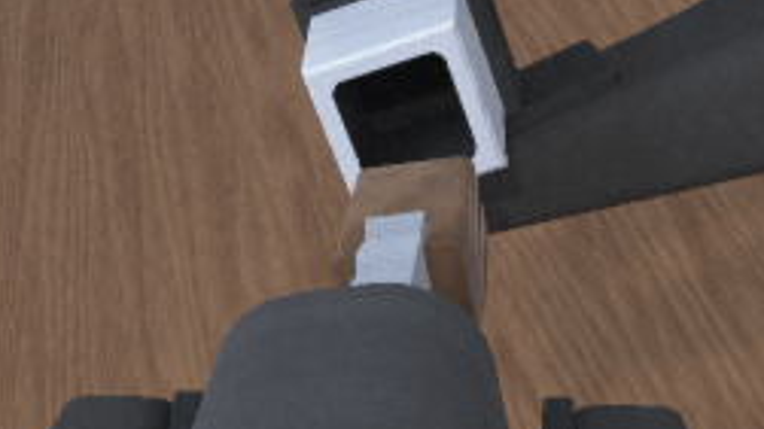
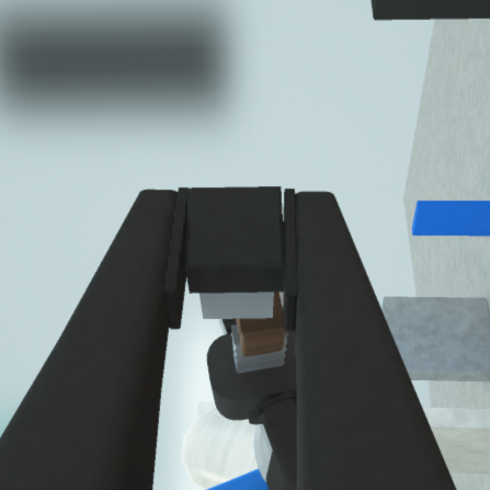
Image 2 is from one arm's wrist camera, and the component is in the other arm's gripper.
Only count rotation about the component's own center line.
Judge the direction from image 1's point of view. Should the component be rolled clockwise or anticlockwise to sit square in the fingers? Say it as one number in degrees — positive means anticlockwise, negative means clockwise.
-11
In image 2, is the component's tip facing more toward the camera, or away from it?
Toward
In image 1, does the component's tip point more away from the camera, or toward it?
Away
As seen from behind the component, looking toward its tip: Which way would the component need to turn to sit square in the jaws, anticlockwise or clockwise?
Clockwise
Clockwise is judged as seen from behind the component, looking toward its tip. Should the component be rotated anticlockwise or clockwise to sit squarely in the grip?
Clockwise
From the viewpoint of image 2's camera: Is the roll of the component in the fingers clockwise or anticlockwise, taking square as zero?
Clockwise
